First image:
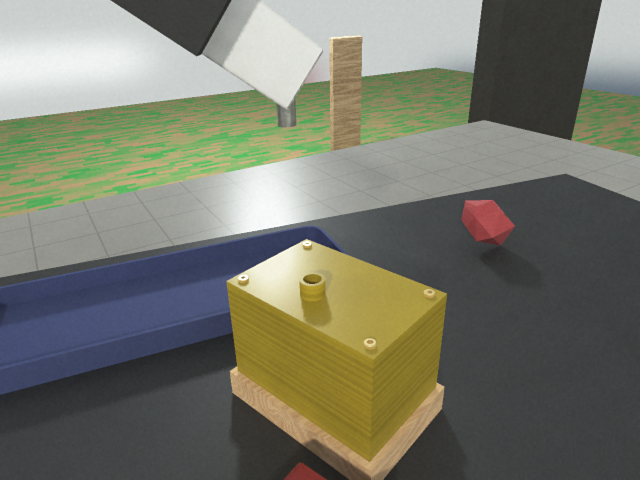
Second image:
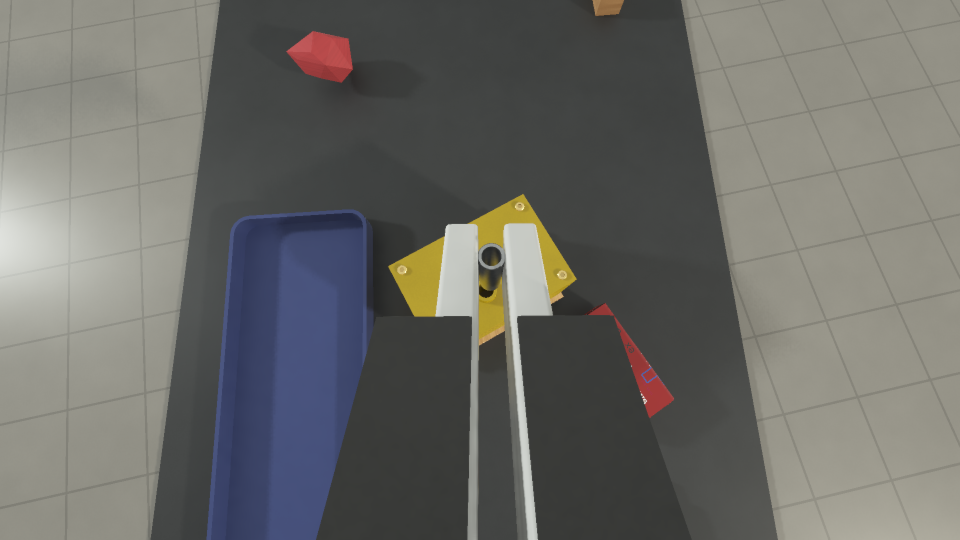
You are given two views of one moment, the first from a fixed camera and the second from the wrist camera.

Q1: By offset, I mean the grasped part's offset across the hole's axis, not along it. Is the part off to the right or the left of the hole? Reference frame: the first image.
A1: It's off to the left.

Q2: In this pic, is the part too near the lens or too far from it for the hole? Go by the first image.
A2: Too near

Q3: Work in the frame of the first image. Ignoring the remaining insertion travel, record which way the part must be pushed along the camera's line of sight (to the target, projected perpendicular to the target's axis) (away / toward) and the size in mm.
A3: Away, 3.2 mm

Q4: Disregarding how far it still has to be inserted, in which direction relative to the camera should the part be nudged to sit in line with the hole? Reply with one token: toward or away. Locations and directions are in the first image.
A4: away
